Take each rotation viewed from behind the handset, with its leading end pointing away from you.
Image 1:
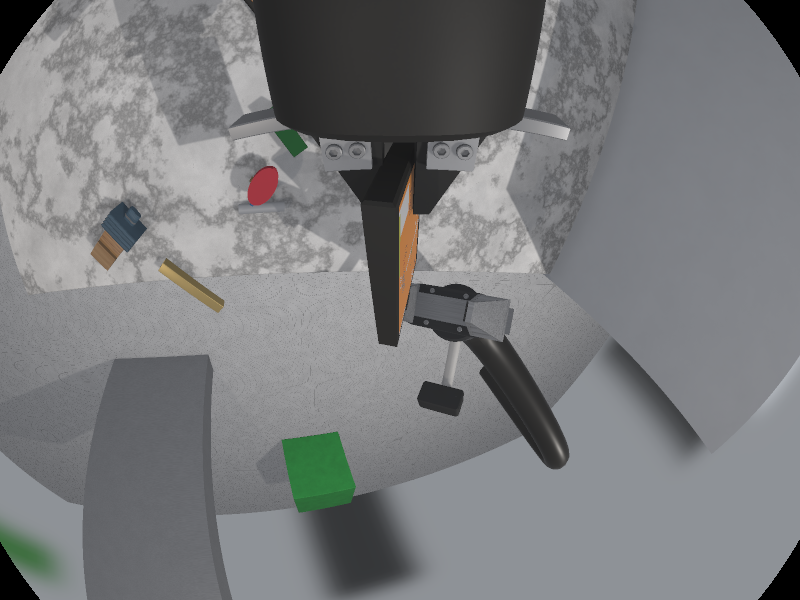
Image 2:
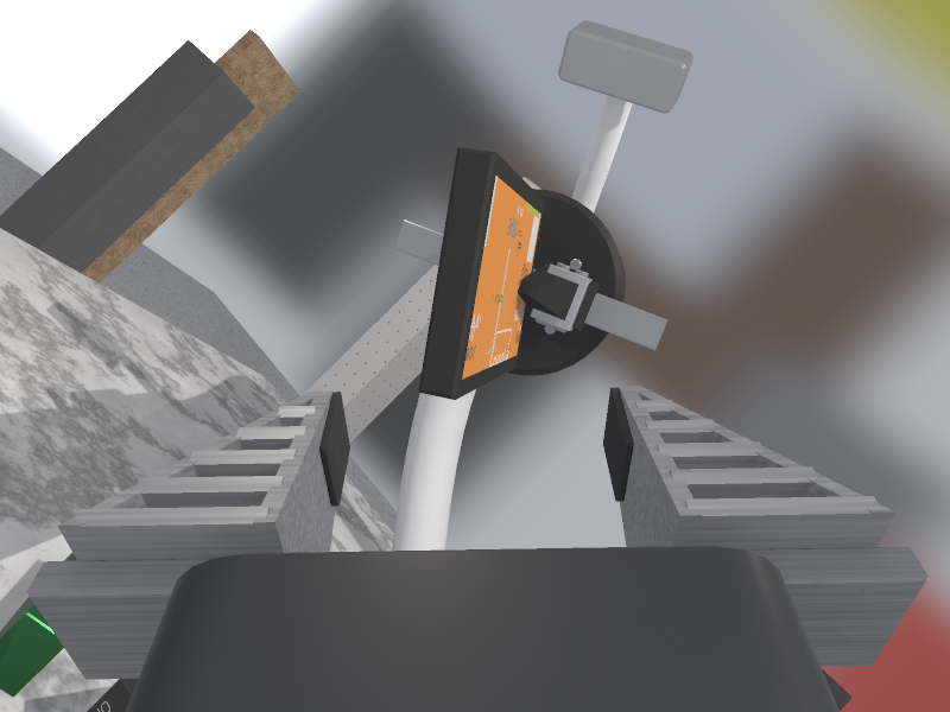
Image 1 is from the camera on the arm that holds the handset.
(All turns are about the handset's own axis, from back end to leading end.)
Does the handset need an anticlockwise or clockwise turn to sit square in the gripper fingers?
anticlockwise
